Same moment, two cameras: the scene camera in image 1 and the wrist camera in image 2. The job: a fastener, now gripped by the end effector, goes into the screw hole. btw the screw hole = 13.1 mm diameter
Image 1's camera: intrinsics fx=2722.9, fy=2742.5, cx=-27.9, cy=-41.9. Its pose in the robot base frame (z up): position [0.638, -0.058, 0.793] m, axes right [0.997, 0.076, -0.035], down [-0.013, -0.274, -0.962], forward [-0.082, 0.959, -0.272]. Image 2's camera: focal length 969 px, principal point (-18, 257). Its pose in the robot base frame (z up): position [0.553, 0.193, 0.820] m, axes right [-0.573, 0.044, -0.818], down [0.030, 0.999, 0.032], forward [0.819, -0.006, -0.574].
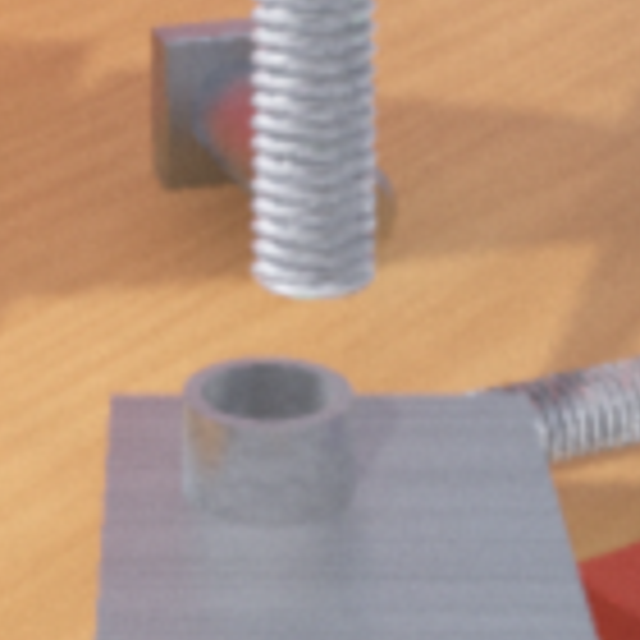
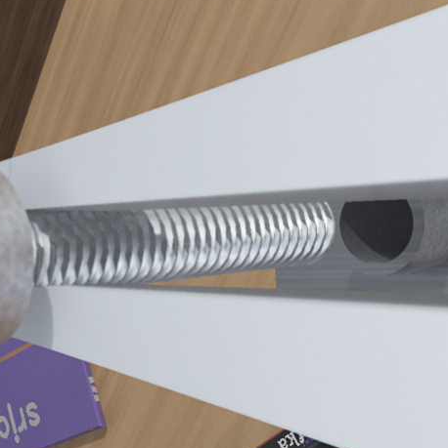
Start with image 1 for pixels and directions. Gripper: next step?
Tilt the fastener's rear end 2.2° to the near side, pivoting on its tip. Shift the fastener 5 mm left. Then slide it straight in.
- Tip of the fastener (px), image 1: (314, 279)
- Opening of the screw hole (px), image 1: (267, 391)
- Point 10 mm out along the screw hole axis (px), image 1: (267, 296)
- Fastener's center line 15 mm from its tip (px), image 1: (314, 130)
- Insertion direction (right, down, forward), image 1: [0.04, 0.96, 0.27]
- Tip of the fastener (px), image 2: (305, 227)
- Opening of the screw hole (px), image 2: (375, 223)
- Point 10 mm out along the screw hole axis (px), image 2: (337, 224)
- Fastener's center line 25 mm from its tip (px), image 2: (195, 236)
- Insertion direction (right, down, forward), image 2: [0.82, -0.03, 0.57]
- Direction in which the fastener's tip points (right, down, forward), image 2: [0.82, -0.07, 0.57]
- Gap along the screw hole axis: 12 mm
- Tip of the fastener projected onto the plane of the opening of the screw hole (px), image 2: (350, 226)
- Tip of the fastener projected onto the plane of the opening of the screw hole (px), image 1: (314, 391)
